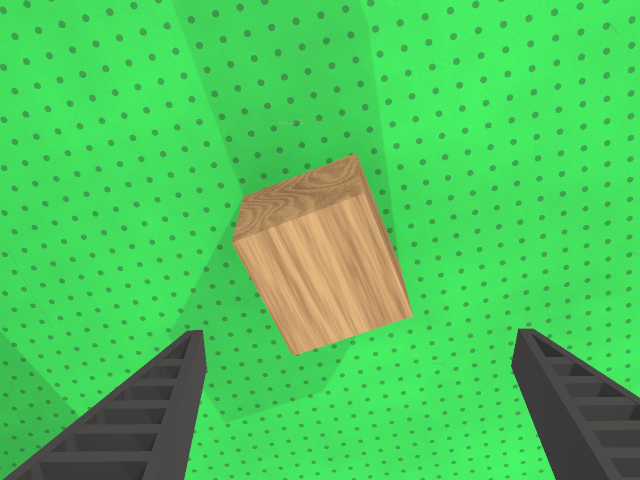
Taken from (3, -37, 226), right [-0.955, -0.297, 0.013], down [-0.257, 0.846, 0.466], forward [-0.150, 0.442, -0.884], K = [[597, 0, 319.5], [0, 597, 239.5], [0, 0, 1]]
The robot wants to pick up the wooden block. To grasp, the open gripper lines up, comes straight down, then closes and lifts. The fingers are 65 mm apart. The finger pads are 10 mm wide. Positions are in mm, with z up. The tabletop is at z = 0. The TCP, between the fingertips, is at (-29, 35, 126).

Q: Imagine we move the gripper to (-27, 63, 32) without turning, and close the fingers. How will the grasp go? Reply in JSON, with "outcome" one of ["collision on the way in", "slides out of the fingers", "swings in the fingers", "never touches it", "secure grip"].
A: {"outcome": "secure grip"}

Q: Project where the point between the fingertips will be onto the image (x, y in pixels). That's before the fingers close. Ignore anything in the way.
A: (309, 246)

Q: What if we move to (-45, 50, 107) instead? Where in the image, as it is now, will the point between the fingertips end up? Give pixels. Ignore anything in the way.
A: (395, 360)

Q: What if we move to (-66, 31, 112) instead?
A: (504, 334)

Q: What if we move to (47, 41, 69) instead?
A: (80, 174)

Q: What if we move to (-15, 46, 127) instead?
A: (277, 374)

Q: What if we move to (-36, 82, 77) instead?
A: (319, 370)

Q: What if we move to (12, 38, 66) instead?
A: (208, 193)

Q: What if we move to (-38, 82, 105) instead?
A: (327, 439)

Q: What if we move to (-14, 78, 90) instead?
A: (253, 373)
